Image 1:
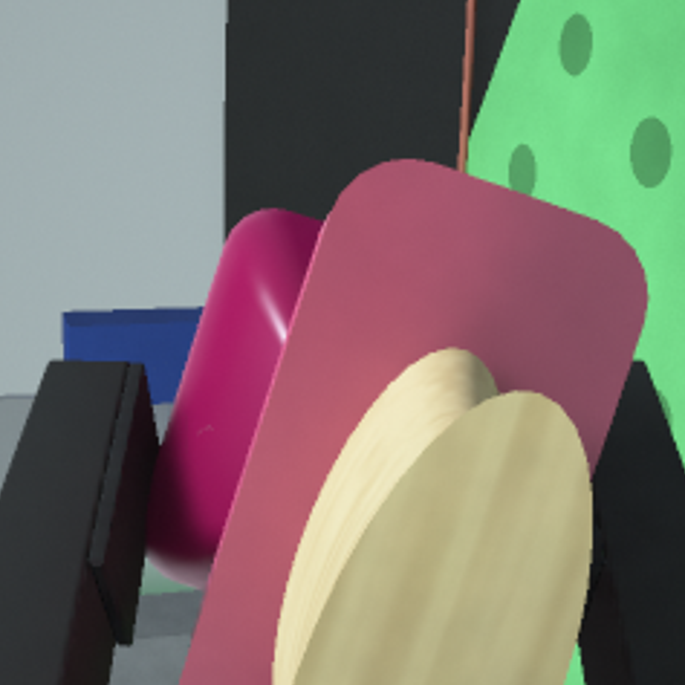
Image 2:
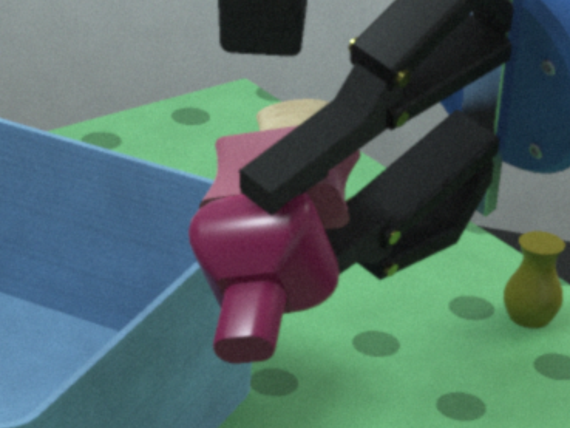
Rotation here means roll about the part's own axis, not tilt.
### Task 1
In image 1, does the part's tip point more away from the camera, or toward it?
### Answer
away
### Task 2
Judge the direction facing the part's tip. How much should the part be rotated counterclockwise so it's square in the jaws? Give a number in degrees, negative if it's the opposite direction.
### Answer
-18
